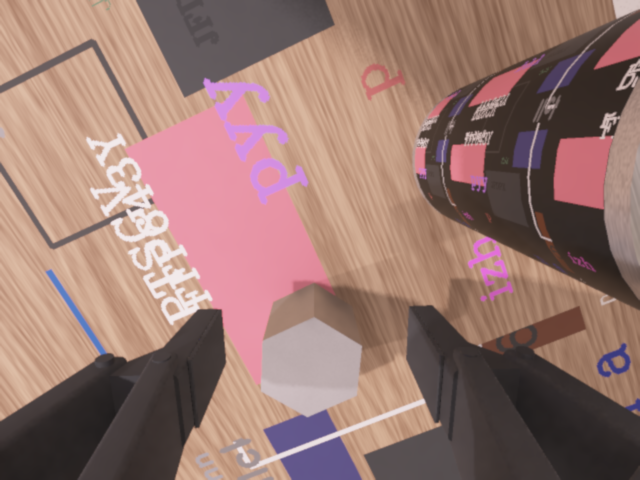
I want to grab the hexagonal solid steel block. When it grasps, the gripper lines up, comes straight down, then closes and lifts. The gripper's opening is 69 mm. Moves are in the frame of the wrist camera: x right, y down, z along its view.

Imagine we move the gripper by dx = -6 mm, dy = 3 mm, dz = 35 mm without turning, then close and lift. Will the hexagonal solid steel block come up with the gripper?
Yes.

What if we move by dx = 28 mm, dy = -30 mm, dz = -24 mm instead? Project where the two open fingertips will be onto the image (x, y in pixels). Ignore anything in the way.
(293, 259) and (515, 255)

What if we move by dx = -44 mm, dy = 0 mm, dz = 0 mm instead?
(108, 336) and (292, 332)

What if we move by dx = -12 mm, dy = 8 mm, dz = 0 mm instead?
(193, 358) and (376, 355)

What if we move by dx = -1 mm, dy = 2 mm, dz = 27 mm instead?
(239, 324) and (391, 322)

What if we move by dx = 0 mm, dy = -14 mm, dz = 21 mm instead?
(236, 290) and (394, 288)

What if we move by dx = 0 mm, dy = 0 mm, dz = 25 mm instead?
(239, 321) and (393, 318)

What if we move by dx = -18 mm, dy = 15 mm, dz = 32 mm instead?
(203, 349) and (351, 347)
